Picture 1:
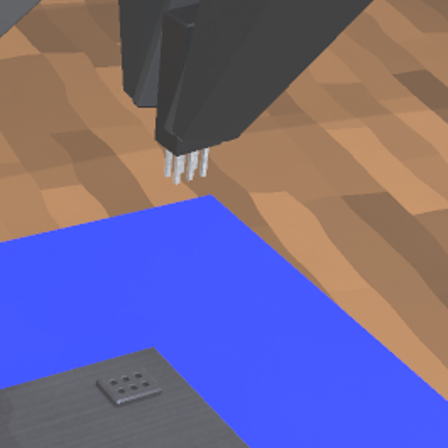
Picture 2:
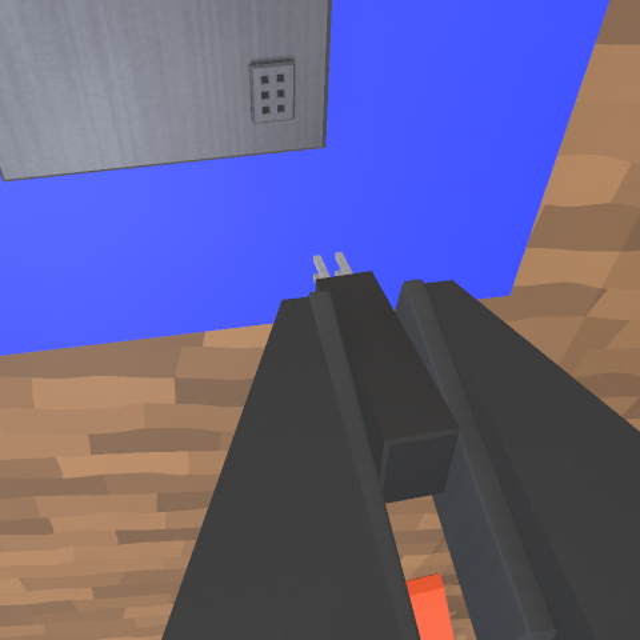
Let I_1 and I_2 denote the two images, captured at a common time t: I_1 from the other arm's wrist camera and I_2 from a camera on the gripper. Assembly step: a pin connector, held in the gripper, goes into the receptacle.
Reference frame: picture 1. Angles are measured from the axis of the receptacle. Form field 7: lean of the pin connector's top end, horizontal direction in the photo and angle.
Left, 5.3°

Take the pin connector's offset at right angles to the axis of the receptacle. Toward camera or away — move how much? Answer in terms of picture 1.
2.1 mm toward the camera.

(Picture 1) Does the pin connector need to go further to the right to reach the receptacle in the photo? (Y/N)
N
